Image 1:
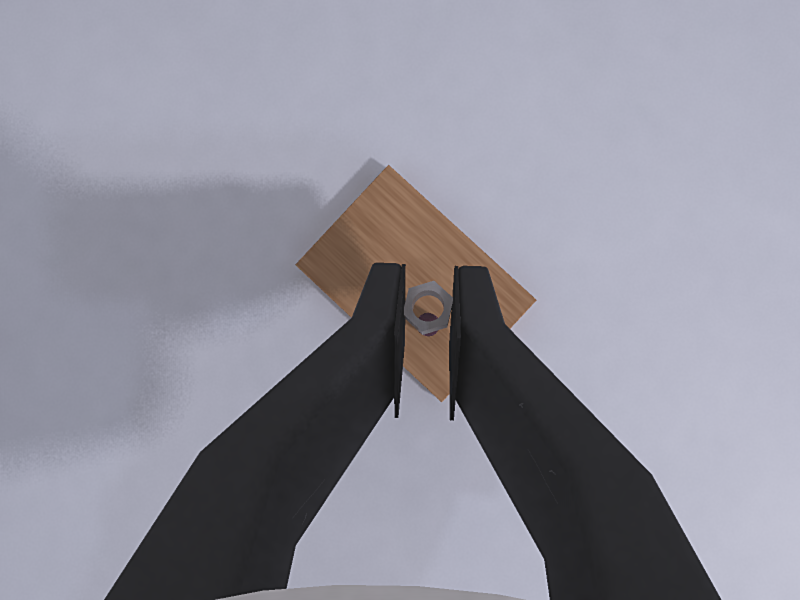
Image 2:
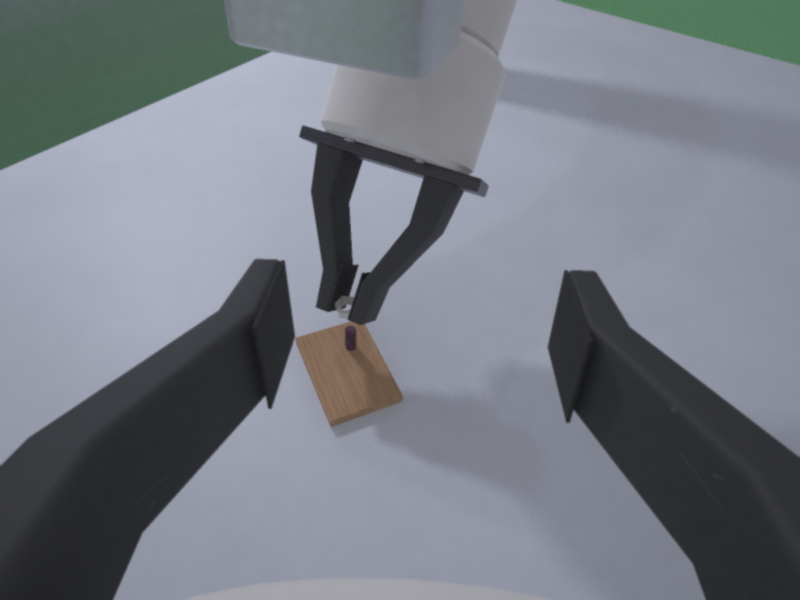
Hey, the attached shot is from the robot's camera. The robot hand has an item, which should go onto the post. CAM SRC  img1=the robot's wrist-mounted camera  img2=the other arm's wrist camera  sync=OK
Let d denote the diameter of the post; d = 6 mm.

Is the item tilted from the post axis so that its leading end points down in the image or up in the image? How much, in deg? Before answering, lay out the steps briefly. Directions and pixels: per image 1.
Leading end at (428, 310)
10 mm back along its center line: (427, 300)
If it were straight, that would be at (428, 309)
The difference has a component of 8.2 px up in the image
At about 5.01 px/mm, that's 8.2 / 5.01 = 1.6 mm
Its rear end leans asin(1.6 / 10) = 9° that way, so its leading end points down in the image
Final answer: Down, 9°
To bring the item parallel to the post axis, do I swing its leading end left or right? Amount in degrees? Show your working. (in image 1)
Leading end at (428, 310)
10 mm back along its center line: (427, 300)
If it were straight, that would be at (428, 309)
The difference has a component of 0.9 px left
At about 5.01 px/mm, that's 0.9 / 5.01 = 0.2 mm
Its rear end leans asin(0.2 / 10) = 1° that way, so its leading end points right
Final answer: Left, 1°
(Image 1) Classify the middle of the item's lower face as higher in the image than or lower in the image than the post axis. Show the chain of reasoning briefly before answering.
Leading end at (428, 310), post at (428, 324)
Gap along the axis ≈ 17.5 mm
Pushed straight on, it lands at (428, 312)
Its miss has a component of 12.3 px up in the image
Scale that way ≈ 4.03 px/mm
Offset = 12.3 / 4.03 = 3.1 mm
Final answer: Higher
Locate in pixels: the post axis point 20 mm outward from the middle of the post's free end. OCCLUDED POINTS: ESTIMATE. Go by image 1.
(428, 324)
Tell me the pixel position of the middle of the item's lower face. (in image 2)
(347, 310)
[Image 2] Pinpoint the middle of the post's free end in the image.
(350, 329)
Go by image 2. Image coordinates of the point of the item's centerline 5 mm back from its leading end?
(346, 304)
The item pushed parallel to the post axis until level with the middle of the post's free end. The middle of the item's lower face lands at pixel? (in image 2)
(347, 333)
